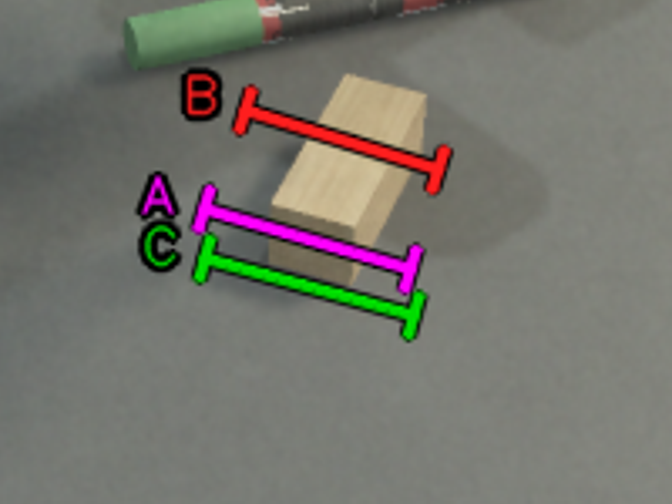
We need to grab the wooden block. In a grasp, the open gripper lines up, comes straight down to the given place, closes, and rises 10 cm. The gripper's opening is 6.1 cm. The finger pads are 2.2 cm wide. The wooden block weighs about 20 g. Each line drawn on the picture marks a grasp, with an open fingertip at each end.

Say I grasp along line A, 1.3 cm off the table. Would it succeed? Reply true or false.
true
